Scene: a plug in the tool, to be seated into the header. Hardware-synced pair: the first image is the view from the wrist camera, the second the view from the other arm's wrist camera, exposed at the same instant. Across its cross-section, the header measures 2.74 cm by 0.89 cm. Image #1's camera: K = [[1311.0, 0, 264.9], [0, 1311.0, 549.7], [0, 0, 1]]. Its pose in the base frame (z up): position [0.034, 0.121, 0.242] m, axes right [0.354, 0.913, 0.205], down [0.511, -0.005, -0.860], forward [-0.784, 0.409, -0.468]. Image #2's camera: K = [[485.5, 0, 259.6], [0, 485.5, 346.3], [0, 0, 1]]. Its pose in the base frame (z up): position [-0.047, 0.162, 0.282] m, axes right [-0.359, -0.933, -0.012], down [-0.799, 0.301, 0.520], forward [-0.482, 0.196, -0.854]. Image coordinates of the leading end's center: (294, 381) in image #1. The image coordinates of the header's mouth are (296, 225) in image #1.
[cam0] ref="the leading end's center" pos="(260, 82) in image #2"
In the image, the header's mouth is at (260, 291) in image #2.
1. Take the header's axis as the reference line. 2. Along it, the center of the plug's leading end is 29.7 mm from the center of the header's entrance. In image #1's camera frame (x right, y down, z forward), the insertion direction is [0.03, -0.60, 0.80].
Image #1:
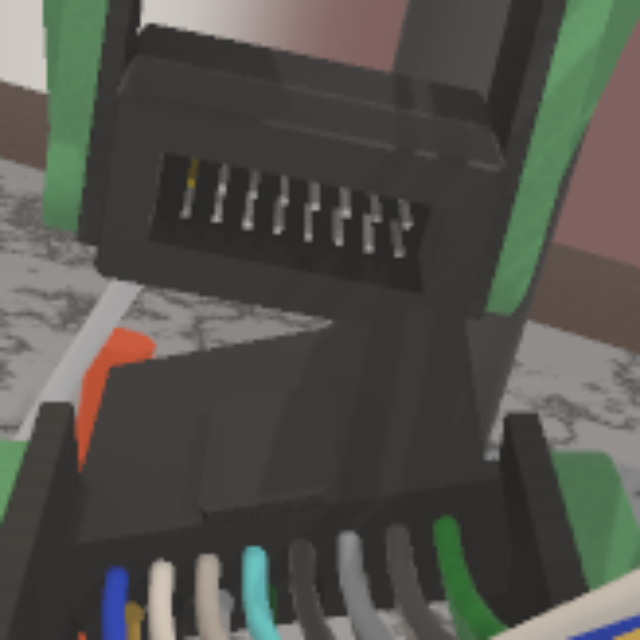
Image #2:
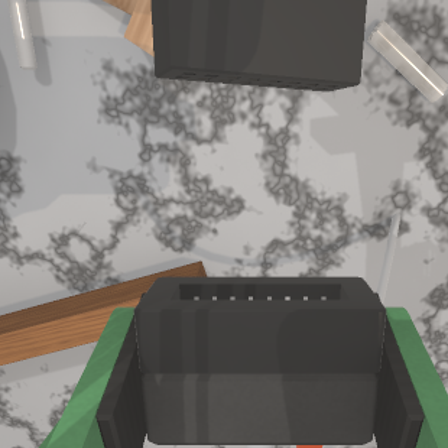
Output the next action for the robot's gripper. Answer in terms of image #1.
Turn the plug 24° clockwise, as seen from its rear end. Then slide it straight in.

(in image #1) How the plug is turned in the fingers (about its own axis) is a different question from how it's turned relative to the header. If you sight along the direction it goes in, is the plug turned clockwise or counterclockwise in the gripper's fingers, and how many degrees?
Counterclockwise, 13 degrees
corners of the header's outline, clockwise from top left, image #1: (160, 151), (449, 209), (424, 294), (147, 241)
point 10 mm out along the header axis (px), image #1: (295, 270)
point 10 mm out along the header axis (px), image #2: (260, 228)
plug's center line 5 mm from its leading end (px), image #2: (260, 39)
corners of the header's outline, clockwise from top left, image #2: (179, 283), (341, 283), (349, 299), (170, 299)
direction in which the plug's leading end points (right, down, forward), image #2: [-0.02, 0.93, 0.36]
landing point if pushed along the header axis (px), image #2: (260, 291)
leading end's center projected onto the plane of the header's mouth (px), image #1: (296, 226)
